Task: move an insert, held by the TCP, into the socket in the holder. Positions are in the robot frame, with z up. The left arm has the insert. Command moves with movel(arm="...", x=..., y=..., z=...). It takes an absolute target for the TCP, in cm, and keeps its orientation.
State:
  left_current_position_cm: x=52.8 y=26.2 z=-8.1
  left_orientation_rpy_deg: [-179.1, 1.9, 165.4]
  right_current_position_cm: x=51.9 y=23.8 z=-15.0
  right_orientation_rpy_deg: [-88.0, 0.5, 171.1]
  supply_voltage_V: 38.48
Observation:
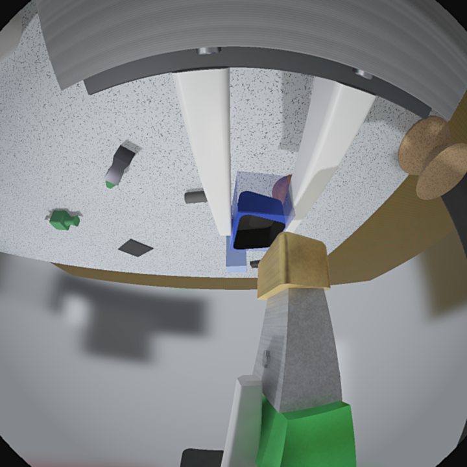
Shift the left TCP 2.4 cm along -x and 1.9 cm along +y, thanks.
movel(arm="left", x=50.4, y=28.1, z=-8.1)
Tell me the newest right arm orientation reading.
[-88.0, 0.5, 171.1]
